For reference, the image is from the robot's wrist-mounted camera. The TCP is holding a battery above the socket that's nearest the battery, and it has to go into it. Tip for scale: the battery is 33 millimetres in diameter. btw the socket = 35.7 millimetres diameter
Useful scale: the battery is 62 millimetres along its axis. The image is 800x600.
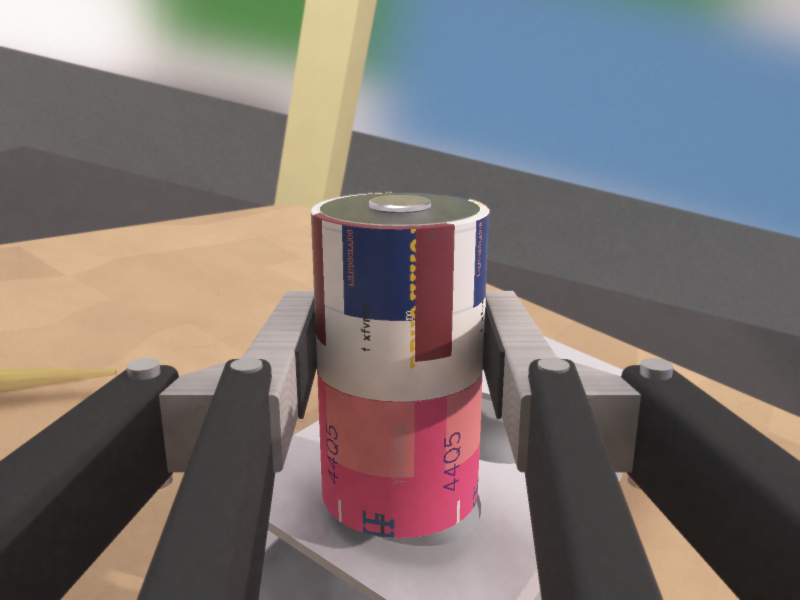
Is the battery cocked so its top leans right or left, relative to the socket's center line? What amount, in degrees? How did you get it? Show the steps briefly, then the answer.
Tip at (399, 490)
50 mm back along its center line: (399, 264)
If it were straight, that would be at (456, 275)
The difference has a component of 57.9 px left
At about 5.29 px/mm, that's 57.9 / 5.29 = 10.9 mm
Its top leans asin(10.9 / 50) = 13° that way, so its tip points right
=> Left, 13°

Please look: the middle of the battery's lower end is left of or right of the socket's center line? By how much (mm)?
Left, 0.8 mm

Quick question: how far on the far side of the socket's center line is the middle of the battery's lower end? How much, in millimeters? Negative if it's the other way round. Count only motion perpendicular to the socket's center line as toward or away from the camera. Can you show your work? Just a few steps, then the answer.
Tip at (399, 490), socket at (404, 489)
Gap along the axis ≈ 5.0 mm
Pushed straight in, it lands at (395, 509)
Its miss has a component of 21.6 px closer to the camera
Scale that way ≈ 2.82 px/mm
Offset = 21.6 / 2.82 = 7.7 mm
=> -7.7

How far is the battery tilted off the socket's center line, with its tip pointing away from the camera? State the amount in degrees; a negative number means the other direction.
-2

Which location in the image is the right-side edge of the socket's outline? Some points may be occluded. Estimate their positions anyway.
(481, 511)

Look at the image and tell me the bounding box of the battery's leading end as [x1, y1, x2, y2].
[322, 450, 477, 539]

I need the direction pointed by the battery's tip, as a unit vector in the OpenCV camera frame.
[0.00, 0.95, 0.32]
